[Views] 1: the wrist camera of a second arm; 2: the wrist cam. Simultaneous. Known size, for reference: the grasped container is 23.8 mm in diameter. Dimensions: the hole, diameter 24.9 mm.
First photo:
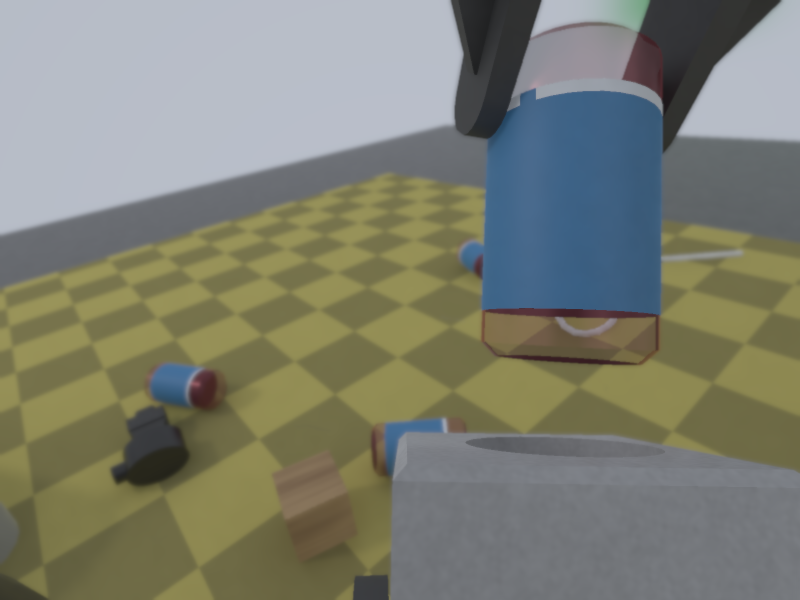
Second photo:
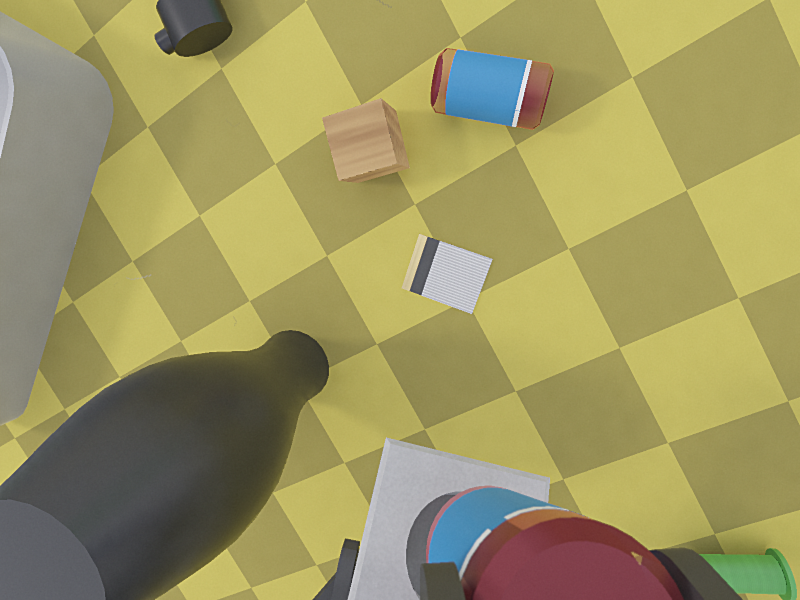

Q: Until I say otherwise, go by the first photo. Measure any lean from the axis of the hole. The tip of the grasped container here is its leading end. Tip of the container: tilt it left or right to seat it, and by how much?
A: Right by 4°

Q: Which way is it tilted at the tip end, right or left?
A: left

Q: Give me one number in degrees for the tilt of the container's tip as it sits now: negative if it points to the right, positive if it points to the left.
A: +4°

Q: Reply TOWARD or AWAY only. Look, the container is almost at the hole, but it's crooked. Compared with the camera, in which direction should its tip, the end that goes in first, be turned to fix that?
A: TOWARD

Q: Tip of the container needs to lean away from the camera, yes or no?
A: No

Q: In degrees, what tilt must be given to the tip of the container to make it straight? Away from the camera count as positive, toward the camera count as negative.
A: -7°

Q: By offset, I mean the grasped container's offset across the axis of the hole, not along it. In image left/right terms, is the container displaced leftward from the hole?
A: No

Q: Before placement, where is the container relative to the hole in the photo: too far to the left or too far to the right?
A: It's too far to the right.

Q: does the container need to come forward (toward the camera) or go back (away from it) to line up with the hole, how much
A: forward, 2.3 mm
